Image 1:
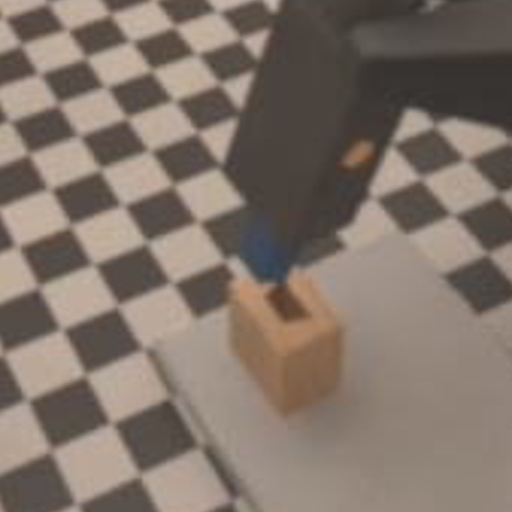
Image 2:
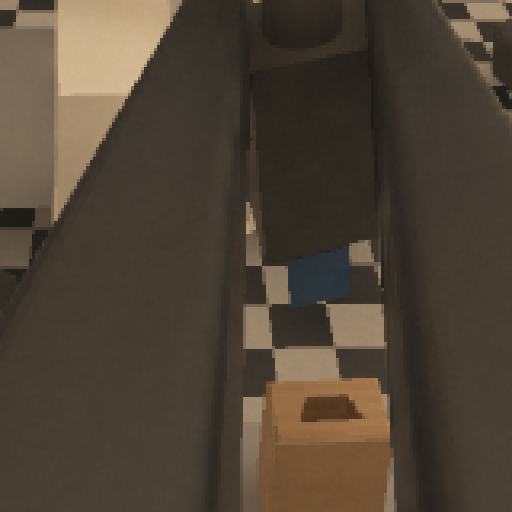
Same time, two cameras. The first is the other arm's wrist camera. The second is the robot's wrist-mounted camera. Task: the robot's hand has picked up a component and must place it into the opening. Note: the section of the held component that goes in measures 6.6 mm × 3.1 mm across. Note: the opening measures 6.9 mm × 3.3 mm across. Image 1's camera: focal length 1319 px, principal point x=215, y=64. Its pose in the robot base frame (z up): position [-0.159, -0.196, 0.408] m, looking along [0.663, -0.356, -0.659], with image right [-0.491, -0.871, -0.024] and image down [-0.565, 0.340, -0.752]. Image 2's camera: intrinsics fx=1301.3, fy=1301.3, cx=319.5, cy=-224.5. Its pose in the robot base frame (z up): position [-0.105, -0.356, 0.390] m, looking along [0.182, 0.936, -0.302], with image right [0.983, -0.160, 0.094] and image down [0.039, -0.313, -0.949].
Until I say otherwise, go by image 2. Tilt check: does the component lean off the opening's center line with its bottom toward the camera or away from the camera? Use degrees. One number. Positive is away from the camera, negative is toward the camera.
+14
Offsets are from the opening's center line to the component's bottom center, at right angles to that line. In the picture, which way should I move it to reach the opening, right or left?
right
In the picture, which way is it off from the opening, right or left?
left
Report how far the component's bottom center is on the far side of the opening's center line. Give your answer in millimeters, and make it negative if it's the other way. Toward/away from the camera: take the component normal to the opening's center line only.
+4.2
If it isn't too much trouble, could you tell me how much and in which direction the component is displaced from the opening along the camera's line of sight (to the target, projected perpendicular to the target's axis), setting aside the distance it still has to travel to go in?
4.2 mm away from the camera
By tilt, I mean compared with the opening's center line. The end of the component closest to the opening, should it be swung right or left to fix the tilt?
It should be swung left.
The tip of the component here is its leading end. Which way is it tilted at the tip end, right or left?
right
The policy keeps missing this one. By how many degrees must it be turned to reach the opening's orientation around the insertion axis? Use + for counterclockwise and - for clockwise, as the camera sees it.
-6°
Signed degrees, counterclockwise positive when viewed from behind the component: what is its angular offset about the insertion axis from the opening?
+6
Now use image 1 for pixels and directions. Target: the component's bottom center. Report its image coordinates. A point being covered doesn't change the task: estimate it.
x=257, y=266
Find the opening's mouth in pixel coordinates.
x=285, y=302
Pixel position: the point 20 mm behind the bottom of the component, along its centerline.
x=308, y=143
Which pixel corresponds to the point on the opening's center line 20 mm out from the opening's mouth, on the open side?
x=287, y=183
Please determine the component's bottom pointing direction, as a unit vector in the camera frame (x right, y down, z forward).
[-0.23, 0.71, 0.67]
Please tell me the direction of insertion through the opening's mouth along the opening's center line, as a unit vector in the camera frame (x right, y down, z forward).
[0.02, 0.75, 0.66]
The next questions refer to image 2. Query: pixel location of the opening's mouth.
x=328, y=407
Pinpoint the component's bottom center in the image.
x=316, y=290
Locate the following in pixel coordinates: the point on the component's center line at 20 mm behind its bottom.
x=310, y=156
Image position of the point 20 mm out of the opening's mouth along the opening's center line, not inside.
x=347, y=248
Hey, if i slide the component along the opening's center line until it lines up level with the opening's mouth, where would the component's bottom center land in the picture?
x=307, y=374
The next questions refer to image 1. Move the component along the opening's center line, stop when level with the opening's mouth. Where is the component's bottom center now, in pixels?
x=258, y=328
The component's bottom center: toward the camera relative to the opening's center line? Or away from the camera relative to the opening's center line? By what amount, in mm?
toward, 3.8 mm
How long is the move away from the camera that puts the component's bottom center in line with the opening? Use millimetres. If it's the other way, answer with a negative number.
+3.8
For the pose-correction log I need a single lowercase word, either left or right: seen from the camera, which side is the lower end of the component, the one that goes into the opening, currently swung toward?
left
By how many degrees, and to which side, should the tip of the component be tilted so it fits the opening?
15° to the right
